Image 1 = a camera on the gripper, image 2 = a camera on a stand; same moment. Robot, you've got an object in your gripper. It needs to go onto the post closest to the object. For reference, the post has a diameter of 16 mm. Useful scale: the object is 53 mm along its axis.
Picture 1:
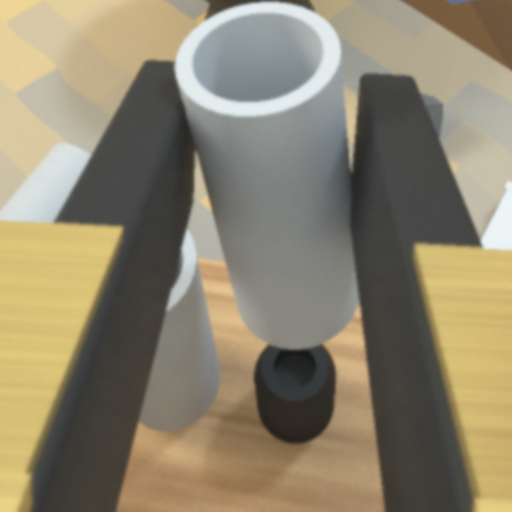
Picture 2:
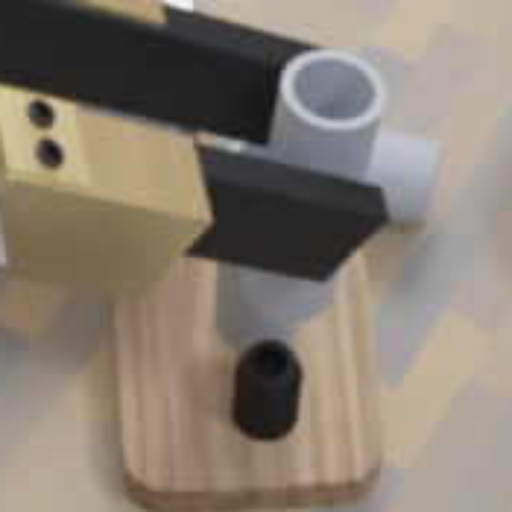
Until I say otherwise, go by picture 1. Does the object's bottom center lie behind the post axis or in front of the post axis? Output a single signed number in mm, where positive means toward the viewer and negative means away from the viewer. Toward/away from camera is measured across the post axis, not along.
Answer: -2

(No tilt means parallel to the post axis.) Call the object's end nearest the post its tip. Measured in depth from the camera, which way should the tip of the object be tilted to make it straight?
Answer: Away from the camera

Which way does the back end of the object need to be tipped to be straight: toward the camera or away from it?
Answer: The back end needs to be tipped toward the camera.

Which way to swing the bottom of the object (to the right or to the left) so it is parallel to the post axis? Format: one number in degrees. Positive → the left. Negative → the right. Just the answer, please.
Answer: 5
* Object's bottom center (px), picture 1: (298, 290)
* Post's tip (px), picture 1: (294, 366)
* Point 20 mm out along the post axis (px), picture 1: (293, 322)
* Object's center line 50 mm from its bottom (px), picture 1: (260, 70)
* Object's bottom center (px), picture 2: (287, 286)
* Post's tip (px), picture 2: (270, 362)
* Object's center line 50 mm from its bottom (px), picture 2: (331, 100)
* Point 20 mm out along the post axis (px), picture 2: (275, 308)
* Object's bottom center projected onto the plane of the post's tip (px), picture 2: (279, 364)
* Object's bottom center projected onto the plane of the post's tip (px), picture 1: (299, 355)

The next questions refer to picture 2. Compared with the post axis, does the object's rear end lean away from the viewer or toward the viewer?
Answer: Away
